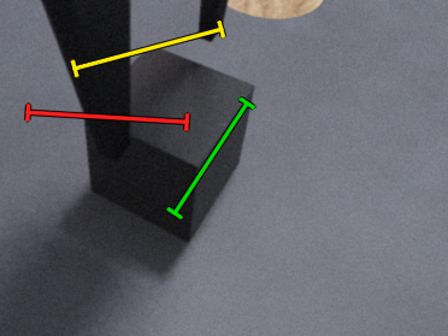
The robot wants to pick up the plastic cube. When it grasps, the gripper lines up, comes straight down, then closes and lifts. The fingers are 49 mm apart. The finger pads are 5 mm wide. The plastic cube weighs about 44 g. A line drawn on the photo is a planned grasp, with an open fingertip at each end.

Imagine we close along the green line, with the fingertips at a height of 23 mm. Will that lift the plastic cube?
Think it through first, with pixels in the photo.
Open fingertips: (174, 213) and (247, 103)
Way in: clear.
The fingers overlap it by 13 mm from their tips.
Width at the pads: 36 mm
Once gripped, the pads press on it head-on.
Weight: about 44 g
Center of mass: (169, 140), 17 mm horizontally from the middle of where it's gripped
The pads can hold that.
Answer: Yes.
